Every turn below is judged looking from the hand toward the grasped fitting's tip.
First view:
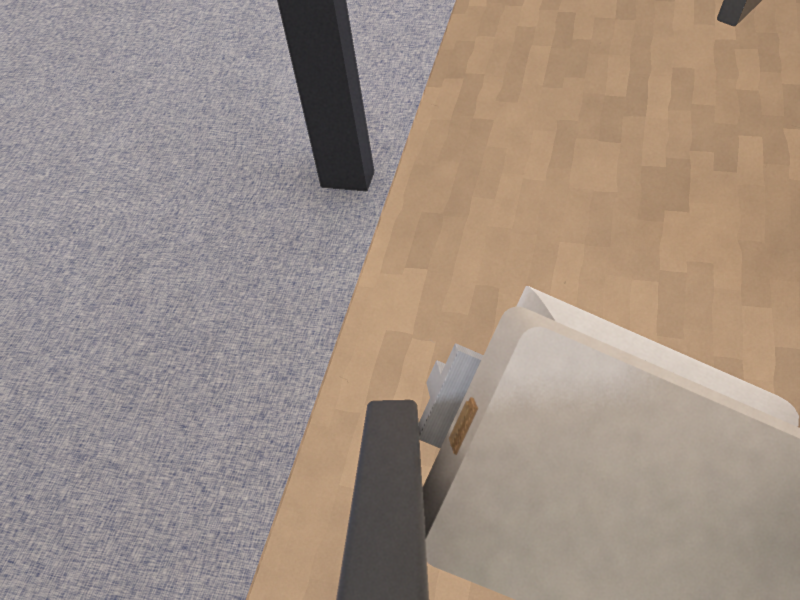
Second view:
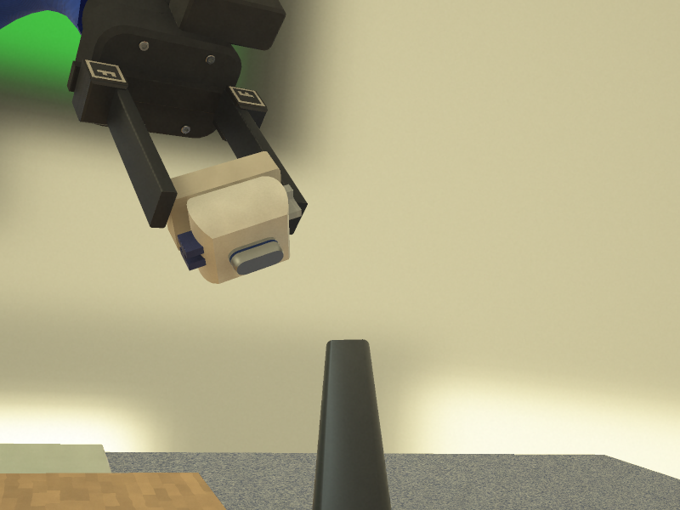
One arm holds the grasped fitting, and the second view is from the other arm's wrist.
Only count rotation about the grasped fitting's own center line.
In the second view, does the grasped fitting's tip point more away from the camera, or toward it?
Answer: toward
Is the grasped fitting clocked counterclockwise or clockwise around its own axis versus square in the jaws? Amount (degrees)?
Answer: clockwise, 25°
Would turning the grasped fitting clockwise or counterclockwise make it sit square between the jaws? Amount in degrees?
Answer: counterclockwise, 25°
